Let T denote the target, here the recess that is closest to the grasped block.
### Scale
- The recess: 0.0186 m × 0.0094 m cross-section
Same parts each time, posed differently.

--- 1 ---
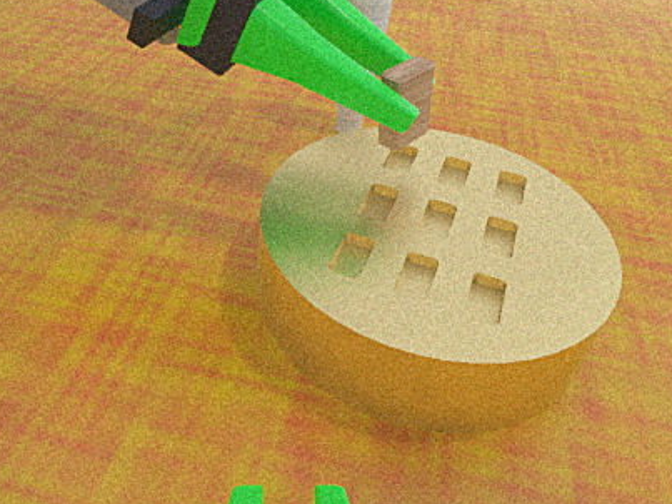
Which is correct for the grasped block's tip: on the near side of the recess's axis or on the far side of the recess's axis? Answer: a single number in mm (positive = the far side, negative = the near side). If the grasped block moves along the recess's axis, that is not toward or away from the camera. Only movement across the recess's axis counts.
-6.3
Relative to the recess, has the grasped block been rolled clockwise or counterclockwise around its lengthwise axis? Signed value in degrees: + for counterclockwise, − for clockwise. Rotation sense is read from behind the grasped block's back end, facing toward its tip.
-26
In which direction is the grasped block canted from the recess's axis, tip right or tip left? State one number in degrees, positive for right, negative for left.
6
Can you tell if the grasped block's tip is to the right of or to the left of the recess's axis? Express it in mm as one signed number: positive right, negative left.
-0.7
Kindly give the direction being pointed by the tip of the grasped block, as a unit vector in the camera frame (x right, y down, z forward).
[0.05, 0.78, 0.62]

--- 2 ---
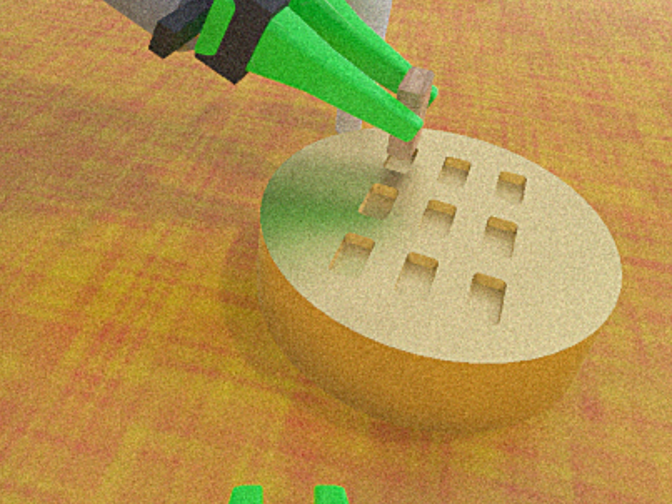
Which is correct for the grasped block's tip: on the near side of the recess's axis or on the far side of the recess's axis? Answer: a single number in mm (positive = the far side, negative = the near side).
0.0
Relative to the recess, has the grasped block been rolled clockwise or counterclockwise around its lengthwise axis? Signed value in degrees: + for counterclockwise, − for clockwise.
0
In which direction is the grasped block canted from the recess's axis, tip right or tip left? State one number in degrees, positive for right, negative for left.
0
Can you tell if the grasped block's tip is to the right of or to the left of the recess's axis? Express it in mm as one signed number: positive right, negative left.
0.0
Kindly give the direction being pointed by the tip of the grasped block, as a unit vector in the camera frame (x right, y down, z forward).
[-0.06, 0.80, 0.60]

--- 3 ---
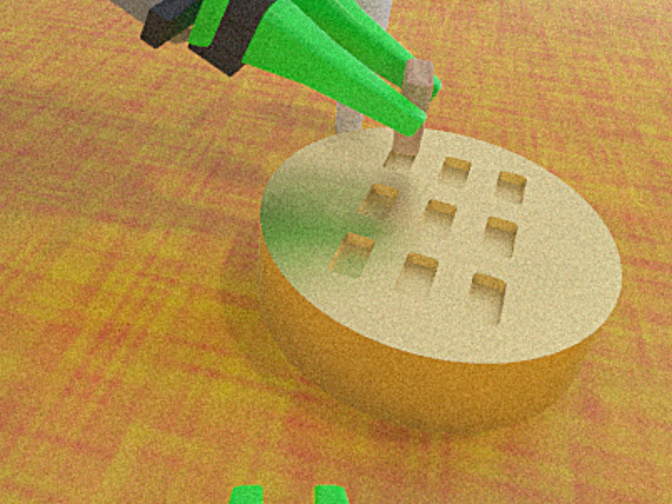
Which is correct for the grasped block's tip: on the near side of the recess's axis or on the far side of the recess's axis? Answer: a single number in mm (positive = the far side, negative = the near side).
-5.3
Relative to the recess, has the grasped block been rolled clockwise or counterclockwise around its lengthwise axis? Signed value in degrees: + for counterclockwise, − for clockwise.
13
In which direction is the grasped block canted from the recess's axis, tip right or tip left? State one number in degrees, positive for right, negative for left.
0
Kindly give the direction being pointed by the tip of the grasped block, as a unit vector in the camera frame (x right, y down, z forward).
[-0.06, 0.80, 0.60]
